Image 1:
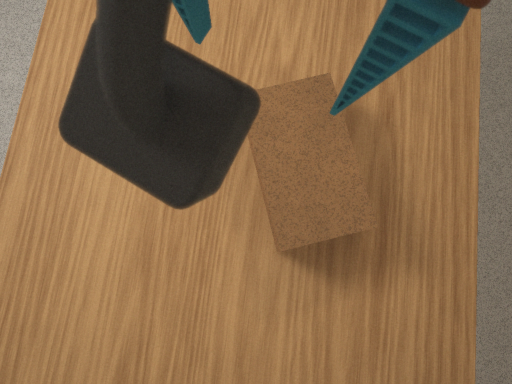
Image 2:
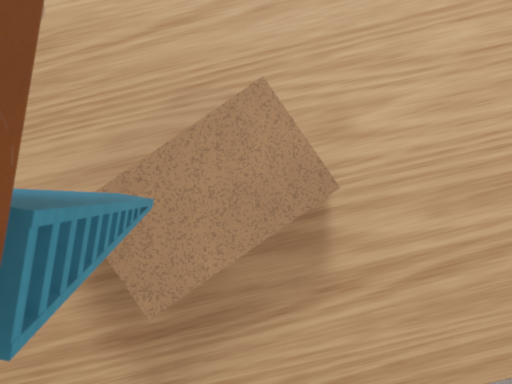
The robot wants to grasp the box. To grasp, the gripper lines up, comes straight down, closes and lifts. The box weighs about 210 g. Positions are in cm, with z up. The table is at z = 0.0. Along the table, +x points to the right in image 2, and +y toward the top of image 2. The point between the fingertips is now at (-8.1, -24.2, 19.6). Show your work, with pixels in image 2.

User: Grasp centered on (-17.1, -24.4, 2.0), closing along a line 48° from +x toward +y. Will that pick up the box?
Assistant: Open fingertips: (57, 184) and (131, 101)
Their height above the table: 2.0 cm
Way in: clear.
Between the pads: nothing. They close 2.3 cm to the side of it.
Answer: No
